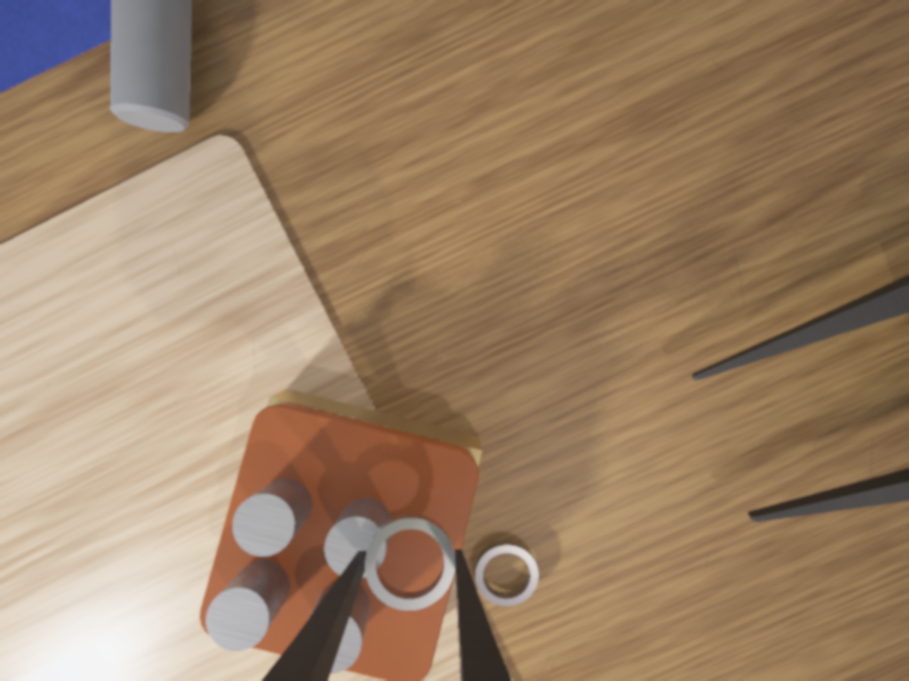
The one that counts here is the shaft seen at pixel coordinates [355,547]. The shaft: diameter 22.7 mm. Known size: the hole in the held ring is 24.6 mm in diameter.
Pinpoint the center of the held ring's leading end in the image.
(410, 557)
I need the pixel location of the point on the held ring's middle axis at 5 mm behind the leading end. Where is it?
(410, 562)
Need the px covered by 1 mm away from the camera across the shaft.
2.7
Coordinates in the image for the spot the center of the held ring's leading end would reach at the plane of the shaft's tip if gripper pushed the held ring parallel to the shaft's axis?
(411, 554)
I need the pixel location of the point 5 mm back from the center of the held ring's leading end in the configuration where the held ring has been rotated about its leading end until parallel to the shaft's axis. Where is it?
(409, 562)
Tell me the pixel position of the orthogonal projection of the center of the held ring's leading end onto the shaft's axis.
(353, 551)
